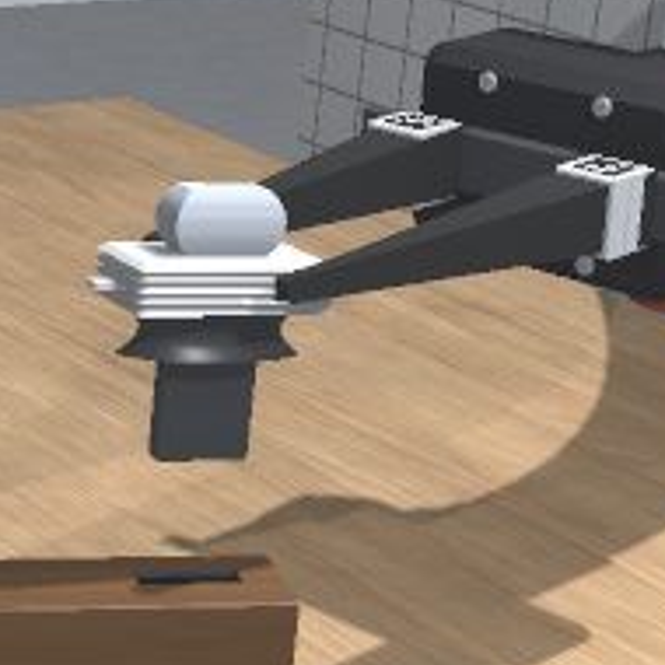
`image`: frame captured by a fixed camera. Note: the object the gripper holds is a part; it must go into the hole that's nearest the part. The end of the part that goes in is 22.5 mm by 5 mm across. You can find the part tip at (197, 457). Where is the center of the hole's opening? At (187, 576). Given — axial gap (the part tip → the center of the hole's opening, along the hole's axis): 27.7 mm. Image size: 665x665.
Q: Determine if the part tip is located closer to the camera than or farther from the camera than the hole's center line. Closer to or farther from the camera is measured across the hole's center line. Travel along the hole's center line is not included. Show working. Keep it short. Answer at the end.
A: Tip at (197, 457), hole at (187, 576)
Gap along the axis ≈ 27.7 mm
Pushed straight in, it lands at (187, 568)
Its miss has a component of 8.0 px farther from the camera
Scale that way ≈ 1.75 px/mm
Offset = 8.0 / 1.75 = 4.6 mm
So: farther
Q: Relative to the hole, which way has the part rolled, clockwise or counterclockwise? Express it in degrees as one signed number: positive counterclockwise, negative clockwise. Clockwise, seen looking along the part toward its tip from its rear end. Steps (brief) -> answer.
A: Across its tip, its midline runs from (154, 459) to (239, 456)
Matched to the hole, that would run from (151, 456) to (242, 458)
So it's rolled about 10° counterclockwise
So: 10
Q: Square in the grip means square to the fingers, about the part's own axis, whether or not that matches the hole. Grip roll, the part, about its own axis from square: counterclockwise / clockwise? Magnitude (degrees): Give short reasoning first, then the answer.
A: Across its tip, its midline runs from (154, 459) to (239, 456)
Square in the fingers, that would run from (165, 464) to (228, 451)
So it's rolled about 24° clockwise
So: 24° clockwise
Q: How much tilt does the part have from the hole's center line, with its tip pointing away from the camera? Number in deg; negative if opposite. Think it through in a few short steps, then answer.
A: If it were straight, the part would be seen about 69° from end-on
It's seen about 75° from end-on
Its rear end leans 75 - 69 = 6° farther from the camera, so its tip points closer to the camera
So: -6
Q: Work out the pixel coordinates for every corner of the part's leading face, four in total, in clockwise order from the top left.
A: (150, 456), (235, 453), (244, 459), (158, 462)
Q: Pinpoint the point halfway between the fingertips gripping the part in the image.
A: (212, 270)
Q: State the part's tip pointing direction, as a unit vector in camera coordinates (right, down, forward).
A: [-0.07, 0.96, 0.27]
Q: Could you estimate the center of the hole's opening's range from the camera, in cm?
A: 58.0 cm
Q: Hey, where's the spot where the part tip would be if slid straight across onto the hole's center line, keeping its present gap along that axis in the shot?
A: (197, 465)
